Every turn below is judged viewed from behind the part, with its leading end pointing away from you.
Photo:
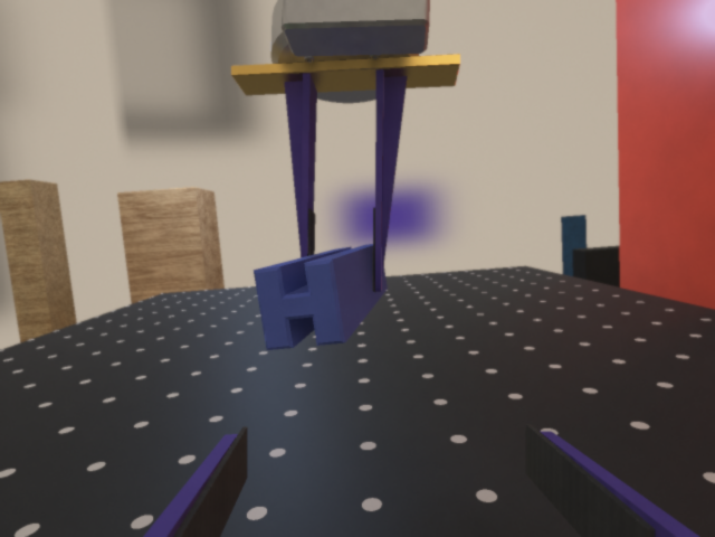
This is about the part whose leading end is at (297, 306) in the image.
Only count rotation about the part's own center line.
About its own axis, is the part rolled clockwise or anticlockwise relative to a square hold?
clockwise

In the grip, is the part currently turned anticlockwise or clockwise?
clockwise
